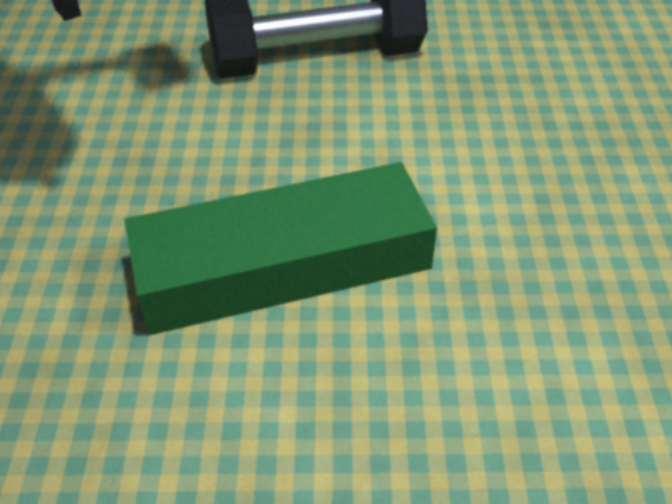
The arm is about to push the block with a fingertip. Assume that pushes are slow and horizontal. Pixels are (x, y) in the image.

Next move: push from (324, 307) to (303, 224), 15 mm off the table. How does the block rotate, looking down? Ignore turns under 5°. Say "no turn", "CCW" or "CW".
CCW
